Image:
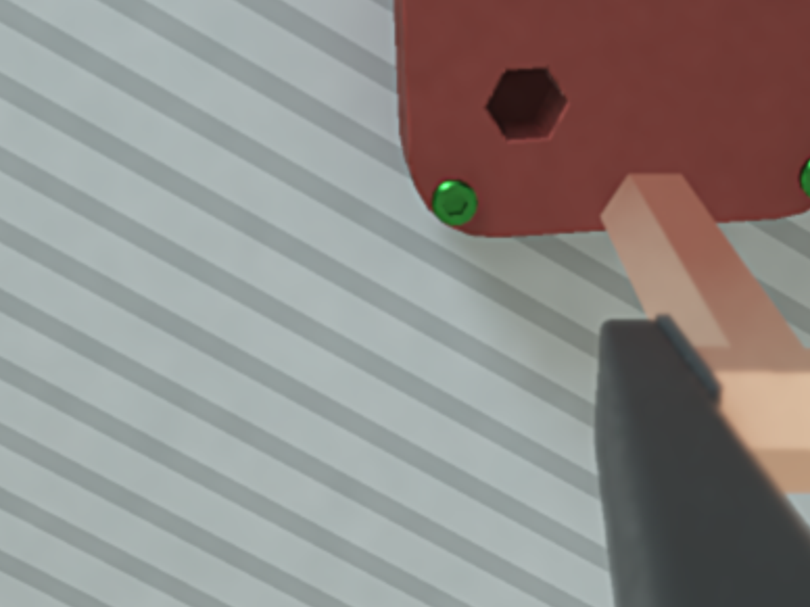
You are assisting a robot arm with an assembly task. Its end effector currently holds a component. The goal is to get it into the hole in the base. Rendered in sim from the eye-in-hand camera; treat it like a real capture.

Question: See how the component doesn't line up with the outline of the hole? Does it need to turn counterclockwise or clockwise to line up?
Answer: counterclockwise

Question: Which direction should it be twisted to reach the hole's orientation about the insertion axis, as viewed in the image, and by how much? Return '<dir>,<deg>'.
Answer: counterclockwise,4

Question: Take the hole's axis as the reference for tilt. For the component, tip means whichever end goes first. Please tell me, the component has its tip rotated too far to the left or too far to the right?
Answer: Too far to the right.

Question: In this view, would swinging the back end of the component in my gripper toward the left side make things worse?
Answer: Yes

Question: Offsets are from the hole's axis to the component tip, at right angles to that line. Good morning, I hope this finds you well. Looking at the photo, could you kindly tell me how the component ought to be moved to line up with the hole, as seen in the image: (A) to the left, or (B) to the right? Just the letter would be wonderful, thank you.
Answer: A

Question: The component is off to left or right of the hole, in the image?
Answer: Right
